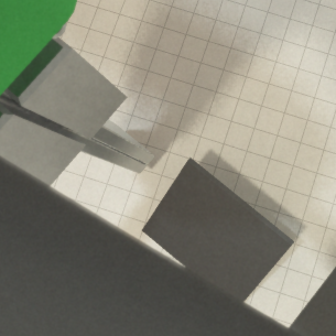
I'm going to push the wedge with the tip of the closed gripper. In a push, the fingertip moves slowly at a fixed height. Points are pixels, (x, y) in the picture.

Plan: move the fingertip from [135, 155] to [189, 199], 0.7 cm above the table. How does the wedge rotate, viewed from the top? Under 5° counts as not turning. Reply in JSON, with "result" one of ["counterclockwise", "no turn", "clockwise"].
{"result": "no turn"}
